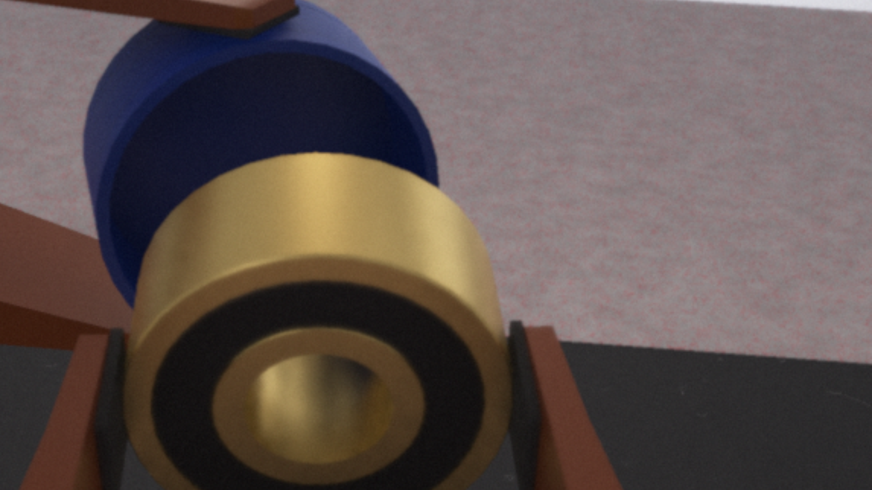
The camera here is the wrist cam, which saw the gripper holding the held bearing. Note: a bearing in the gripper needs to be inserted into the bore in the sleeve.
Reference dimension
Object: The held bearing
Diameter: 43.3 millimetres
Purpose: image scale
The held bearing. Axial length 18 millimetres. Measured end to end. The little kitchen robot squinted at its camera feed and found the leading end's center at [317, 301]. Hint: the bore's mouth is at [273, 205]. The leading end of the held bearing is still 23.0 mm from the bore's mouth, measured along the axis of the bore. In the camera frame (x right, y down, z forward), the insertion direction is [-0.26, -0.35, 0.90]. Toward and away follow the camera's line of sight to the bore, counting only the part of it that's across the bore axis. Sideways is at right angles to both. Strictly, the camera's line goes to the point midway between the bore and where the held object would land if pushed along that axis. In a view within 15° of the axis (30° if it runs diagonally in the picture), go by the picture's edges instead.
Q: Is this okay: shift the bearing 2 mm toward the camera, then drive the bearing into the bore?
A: Not yet. Tilt the bearing's rear end 16 deg right and 5 deg toward the camera, pivoting on its leading end. Then make that move, and slide it straight in.
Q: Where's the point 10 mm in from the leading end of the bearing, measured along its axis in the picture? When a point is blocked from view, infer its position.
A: [318, 357]
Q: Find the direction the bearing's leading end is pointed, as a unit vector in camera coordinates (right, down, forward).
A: [-0.03, -0.53, 0.85]
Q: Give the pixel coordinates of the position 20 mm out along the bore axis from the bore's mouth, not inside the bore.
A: [305, 274]
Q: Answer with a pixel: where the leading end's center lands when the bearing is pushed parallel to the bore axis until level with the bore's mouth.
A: [278, 220]
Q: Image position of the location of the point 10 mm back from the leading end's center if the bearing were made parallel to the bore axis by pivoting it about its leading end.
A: [337, 342]
